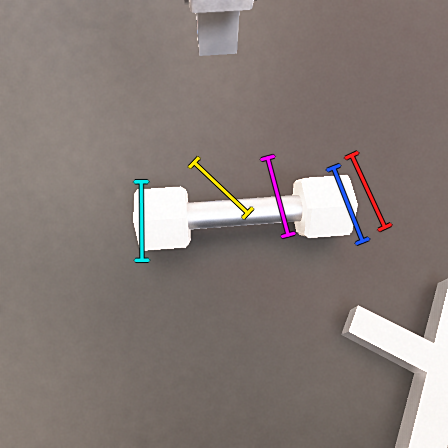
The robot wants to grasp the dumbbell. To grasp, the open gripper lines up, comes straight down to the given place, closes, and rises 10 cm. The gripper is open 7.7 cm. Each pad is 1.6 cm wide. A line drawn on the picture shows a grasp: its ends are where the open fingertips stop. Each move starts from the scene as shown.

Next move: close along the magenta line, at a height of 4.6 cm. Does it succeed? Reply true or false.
false

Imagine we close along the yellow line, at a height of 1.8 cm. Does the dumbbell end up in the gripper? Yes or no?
No

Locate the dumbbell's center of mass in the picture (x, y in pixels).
[243, 212]
